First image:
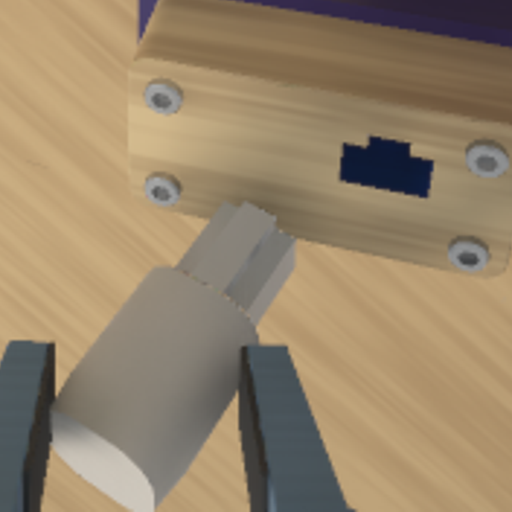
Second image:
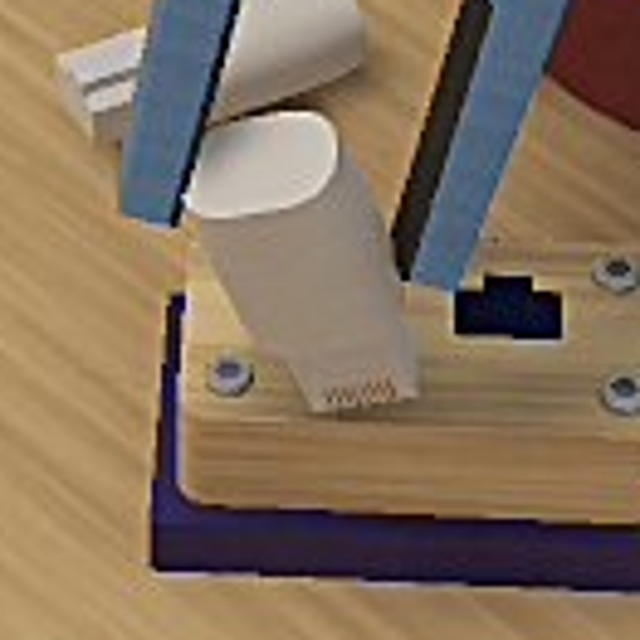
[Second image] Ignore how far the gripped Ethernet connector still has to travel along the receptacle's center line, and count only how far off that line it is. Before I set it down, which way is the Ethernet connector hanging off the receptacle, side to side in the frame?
Left

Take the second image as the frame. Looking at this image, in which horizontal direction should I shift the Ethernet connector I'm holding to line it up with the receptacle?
To the right.

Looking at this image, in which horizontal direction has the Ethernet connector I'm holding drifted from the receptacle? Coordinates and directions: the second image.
To the left.

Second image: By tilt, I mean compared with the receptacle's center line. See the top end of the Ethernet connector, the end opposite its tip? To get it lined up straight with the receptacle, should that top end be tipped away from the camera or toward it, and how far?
Away from the camera, 6 degrees.

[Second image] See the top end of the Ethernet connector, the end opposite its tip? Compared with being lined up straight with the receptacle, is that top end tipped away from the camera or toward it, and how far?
Toward the camera, 6 degrees.

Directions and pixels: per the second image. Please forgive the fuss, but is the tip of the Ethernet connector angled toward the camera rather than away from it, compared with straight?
No

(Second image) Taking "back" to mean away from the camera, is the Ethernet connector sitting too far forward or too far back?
too far forward

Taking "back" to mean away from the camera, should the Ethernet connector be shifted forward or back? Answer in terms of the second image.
back

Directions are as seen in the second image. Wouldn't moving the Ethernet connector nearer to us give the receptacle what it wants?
No

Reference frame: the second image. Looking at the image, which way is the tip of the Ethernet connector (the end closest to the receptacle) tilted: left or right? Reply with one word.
right

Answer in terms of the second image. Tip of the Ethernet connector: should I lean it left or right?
Left.
